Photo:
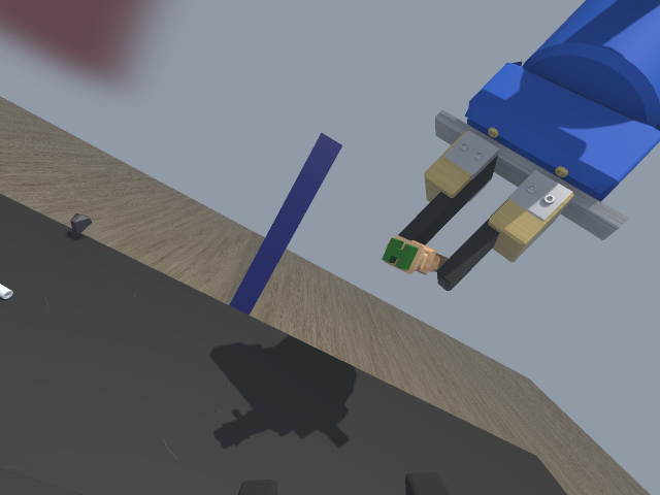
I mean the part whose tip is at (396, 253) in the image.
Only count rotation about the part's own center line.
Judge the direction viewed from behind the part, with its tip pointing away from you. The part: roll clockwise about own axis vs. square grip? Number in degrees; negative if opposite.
15
